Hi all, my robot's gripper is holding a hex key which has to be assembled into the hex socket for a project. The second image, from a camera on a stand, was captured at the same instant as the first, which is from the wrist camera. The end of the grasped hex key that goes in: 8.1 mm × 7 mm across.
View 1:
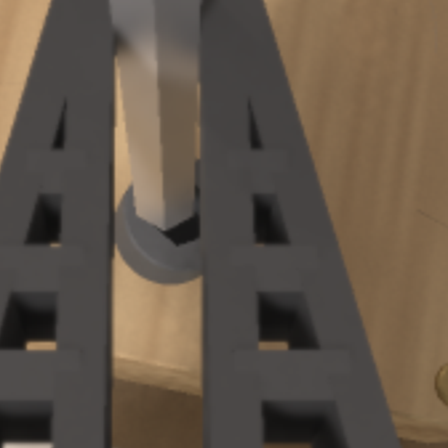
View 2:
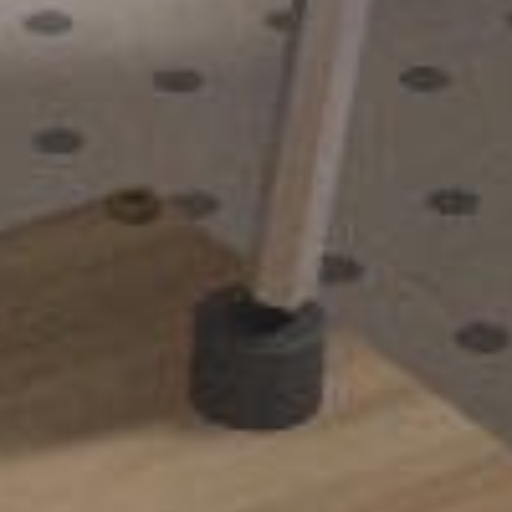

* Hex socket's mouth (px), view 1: (183,212)
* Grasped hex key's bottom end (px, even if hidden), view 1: (165,200)
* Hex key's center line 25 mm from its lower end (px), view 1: (162,138)
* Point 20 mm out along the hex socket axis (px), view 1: (213,175)
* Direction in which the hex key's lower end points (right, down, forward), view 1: [0.02, 0.34, 0.94]
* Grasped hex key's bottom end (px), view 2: (278,290)
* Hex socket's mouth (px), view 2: (259,315)
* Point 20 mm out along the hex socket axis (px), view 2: (266,157)
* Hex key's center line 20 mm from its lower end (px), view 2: (304,146)
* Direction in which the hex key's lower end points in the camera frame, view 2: [-0.12, 0.67, 0.74]
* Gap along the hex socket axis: 5 mm
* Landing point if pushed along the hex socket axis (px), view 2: (277,327)
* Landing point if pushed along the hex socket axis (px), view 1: (159,208)

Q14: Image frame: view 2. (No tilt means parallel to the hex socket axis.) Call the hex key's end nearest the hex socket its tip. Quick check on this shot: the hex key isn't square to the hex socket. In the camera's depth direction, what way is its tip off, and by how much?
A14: Away from the camera, 8°

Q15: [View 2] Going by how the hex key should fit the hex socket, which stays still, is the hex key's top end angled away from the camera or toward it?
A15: The top end is angled 8 degrees toward the camera.

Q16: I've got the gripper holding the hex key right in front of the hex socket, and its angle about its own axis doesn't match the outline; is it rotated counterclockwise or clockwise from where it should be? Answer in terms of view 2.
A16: It's rotated 10° counterclockwise from where it should be.

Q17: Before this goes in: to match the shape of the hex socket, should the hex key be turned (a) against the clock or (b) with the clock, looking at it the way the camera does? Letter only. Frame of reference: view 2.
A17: b

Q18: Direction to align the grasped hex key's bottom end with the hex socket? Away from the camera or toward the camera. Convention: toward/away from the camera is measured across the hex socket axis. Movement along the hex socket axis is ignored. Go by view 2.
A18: Away

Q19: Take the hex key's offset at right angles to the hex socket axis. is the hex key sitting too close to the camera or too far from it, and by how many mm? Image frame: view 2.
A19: too close to the camera, 2 mm

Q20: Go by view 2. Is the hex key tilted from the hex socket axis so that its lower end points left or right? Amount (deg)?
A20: Left, 6°

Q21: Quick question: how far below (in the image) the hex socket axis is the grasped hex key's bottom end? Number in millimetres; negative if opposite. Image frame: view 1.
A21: 0
